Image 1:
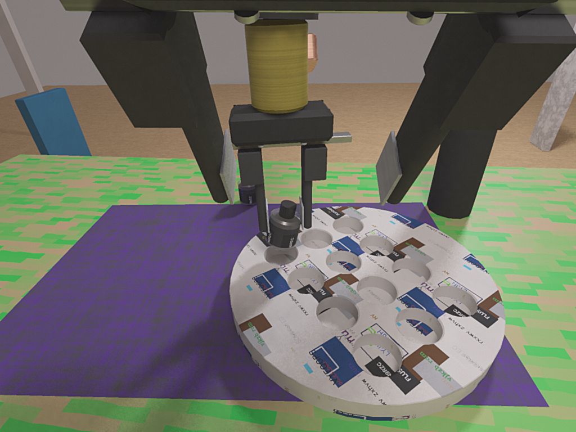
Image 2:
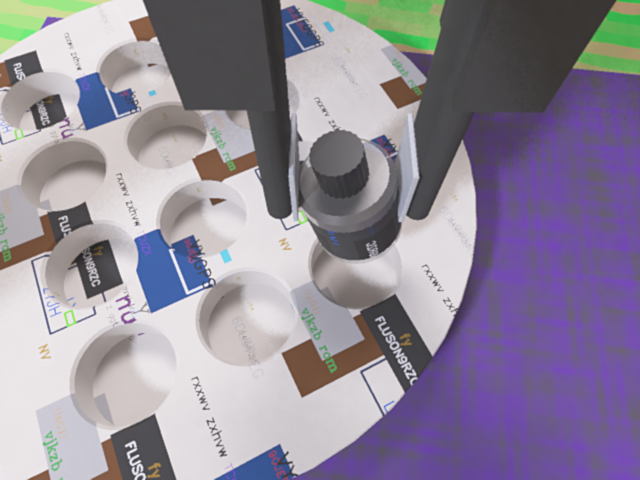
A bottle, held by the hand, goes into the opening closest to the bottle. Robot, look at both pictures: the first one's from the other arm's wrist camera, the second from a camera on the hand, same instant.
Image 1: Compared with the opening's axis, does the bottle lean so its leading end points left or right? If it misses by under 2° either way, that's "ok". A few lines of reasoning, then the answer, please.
Leading end at (280, 242)
30 mm back along its center line: (285, 217)
If it were straight, that would be at (279, 217)
The difference has a component of 6.8 px right
At about 1.04 px/mm, that's 6.8 / 1.04 = 6.5 mm
Its upper end leans asin(6.5 / 30) = 13° that way, so its leading end points left
Answer: left
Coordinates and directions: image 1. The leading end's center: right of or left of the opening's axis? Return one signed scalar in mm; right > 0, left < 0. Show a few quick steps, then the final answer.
Leading end at (280, 242), opening at (280, 253)
Gap along the axis ≈ 19.3 mm
Pushed straight in, it lands at (281, 257)
Its miss has a component of 0.4 px right
Scale that way ≈ 0.95 px/mm
Offset = 0.4 / 0.95 = 0.4 mm
Answer: +0.4
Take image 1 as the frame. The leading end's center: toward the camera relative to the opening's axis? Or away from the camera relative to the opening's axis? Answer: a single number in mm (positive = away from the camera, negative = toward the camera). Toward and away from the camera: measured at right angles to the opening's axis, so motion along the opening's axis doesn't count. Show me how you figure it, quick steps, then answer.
Image 1: leading end at (280, 242), opening at (280, 253)
Image 2: leading end at (359, 226), opening at (356, 262)
Let g be the gap along the axis, d the offset away from image 1's camera, and s the offset to the right in image 1
s ≈ 0.5 mm
In image 1 it looks 10.9 mm out along the axis: 0.77 g + 0.64 d = 10.9
In image 2 it looks 13.1 mm out along the axis: 0.39 g - 0.91 d - 0.16 s = 13.1
Solving: g = 19.3 mm, d = -6.2 mm
Answer: -6.2
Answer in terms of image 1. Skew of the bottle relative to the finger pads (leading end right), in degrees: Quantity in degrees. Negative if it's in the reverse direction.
-13
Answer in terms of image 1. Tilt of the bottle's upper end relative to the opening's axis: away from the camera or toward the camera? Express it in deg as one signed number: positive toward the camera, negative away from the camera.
-1
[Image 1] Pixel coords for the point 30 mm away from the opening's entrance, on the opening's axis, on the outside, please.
(279, 230)
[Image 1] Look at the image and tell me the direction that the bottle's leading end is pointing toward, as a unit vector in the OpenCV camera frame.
[-0.19, 0.83, 0.52]
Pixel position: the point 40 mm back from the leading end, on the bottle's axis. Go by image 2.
(339, 163)
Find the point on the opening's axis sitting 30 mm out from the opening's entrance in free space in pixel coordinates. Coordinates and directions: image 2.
(363, 228)
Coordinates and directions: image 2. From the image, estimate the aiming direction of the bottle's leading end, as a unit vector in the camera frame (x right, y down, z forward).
[0.22, 0.42, 0.88]
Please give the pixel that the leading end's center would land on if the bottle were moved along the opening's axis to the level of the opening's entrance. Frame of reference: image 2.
(355, 248)
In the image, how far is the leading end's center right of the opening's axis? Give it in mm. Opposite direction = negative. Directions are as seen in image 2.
-1.4
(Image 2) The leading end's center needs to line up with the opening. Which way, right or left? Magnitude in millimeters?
right, 1.4 mm
